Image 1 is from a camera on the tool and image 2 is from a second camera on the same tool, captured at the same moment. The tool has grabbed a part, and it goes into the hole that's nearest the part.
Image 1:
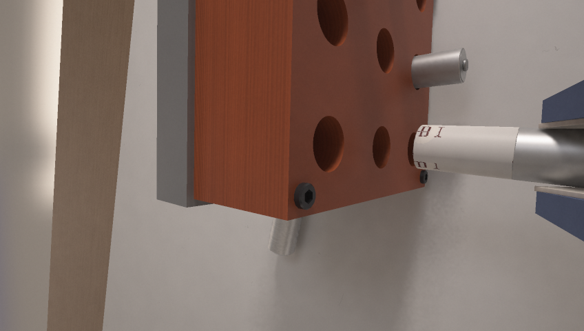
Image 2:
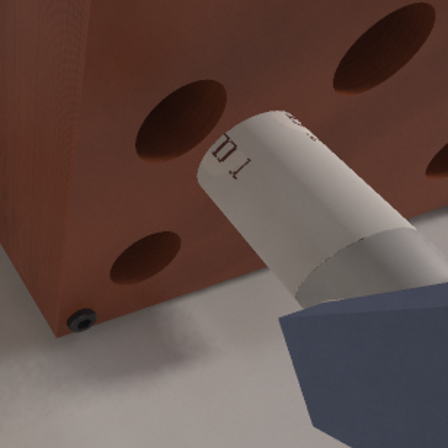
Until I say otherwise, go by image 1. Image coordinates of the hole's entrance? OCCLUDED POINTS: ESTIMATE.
x=381, y=147

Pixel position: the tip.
x=420, y=146

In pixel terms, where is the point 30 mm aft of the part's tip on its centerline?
x=538, y=155

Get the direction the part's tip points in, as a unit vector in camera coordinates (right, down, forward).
[-0.75, -0.11, 0.65]

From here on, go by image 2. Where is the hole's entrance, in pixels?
x=180, y=123

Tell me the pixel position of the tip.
x=244, y=152

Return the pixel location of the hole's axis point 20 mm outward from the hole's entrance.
x=254, y=195

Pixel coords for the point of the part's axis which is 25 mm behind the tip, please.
x=355, y=269

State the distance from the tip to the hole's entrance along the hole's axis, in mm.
15 mm

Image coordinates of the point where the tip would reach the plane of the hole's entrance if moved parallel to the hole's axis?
x=187, y=99

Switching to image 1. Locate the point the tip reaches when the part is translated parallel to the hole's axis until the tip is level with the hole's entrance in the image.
x=376, y=146

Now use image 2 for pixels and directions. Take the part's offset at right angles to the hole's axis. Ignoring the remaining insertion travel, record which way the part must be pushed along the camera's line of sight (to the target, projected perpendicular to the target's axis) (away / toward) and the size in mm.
Away, 3 mm

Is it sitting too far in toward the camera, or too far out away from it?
Too far in toward the camera

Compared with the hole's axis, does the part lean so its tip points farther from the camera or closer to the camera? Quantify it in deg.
Farther, 3°

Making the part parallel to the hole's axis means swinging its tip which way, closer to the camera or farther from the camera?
Closer

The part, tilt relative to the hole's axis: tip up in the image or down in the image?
Up

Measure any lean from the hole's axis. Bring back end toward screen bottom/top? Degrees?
Toward screen top, 3°
